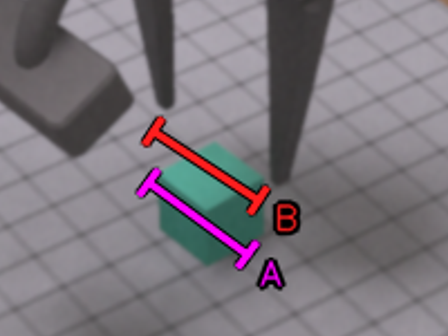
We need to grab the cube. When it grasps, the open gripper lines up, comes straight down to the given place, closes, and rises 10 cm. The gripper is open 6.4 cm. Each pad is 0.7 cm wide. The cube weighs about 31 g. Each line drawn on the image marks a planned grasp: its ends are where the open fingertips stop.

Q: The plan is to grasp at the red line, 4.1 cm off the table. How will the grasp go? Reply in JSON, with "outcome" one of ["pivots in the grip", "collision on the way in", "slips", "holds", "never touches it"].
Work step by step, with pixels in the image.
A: Open fingertips: (153, 131) and (258, 200)
Way in: clear.
Between the pads: nothing. They close 0.8 cm short of it.
Answer: {"outcome": "never touches it"}
